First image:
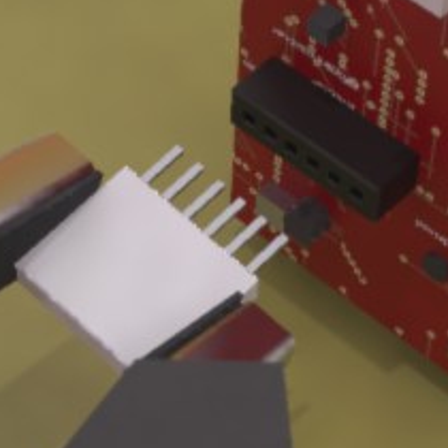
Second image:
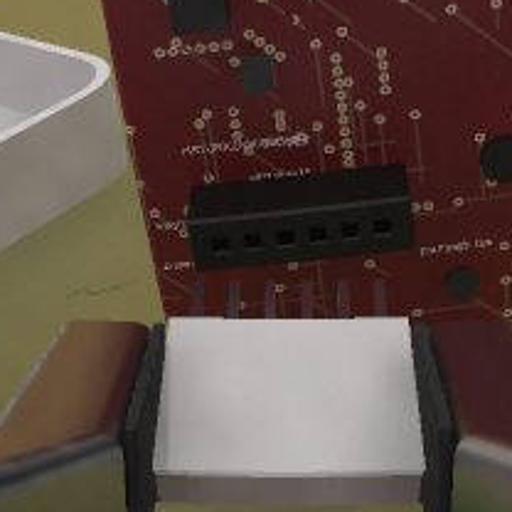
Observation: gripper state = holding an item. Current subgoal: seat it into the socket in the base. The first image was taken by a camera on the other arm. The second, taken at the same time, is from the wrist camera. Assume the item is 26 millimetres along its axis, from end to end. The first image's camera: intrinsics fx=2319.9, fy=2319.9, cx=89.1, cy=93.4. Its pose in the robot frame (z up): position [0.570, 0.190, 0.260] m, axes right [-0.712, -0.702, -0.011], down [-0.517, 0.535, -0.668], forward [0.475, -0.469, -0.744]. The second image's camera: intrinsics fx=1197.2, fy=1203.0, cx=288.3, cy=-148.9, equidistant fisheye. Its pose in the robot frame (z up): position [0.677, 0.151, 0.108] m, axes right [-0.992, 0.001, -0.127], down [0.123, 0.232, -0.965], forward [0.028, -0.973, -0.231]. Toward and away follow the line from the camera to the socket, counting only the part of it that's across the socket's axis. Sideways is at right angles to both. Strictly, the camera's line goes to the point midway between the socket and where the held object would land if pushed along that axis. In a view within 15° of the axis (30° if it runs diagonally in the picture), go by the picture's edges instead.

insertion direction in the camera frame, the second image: [0.00, -0.23, 0.97]
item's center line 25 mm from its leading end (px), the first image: [86, 326]
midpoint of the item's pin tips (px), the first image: [232, 193]
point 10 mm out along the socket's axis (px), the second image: [302, 289]
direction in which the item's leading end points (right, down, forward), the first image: [0.71, -0.61, 0.35]
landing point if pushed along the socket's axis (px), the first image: [294, 141]
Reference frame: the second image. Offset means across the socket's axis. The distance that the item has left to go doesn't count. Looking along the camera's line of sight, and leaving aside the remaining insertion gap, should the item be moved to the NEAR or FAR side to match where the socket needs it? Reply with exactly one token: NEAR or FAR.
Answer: FAR
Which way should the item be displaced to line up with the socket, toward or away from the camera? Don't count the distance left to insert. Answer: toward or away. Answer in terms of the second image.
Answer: away
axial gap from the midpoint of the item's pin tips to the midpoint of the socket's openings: 11.5 mm
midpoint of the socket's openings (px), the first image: [301, 156]
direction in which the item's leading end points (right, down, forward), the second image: [0.00, -0.37, 0.93]
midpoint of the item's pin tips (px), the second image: [288, 284]
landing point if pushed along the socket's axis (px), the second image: [288, 224]
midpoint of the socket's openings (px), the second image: [301, 237]
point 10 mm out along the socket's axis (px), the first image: [247, 200]
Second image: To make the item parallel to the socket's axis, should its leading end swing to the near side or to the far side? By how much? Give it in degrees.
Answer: far side, 8°
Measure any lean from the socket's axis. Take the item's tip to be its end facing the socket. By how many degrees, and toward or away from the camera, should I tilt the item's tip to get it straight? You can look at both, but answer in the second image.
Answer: 8 degrees, away from the camera.
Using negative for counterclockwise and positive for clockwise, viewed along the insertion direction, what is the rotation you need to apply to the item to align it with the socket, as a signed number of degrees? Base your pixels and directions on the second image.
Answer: -7°
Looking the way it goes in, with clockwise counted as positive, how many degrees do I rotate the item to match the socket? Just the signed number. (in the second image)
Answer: -7
